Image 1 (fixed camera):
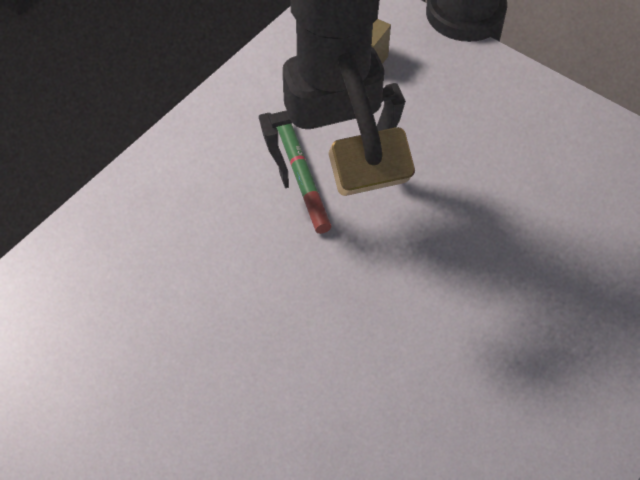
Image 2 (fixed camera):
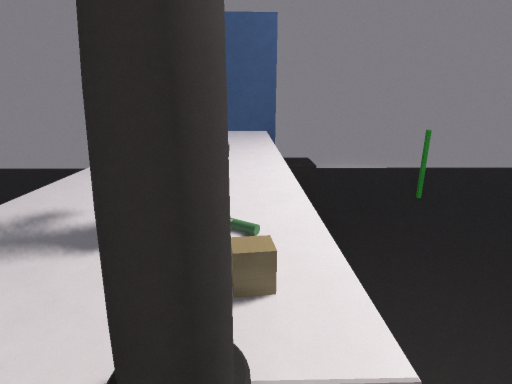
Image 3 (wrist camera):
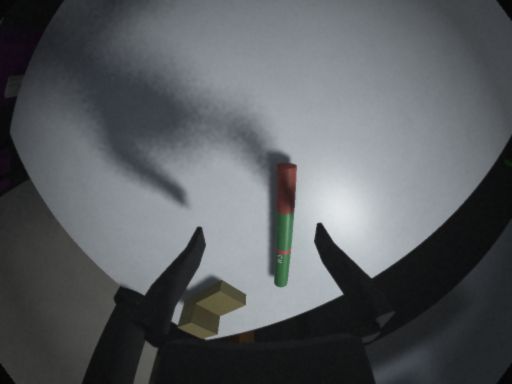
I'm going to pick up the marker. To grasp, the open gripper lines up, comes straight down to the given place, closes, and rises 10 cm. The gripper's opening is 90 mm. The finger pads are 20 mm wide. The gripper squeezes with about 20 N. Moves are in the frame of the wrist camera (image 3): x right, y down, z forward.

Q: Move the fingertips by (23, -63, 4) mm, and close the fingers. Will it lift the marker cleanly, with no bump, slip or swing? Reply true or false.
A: true

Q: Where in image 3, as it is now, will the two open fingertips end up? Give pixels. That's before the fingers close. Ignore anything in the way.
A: (232, 159) and (339, 157)

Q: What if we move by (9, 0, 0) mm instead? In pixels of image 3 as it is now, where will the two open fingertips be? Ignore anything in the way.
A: (215, 237) and (326, 232)

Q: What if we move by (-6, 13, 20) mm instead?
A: (204, 245) and (302, 242)
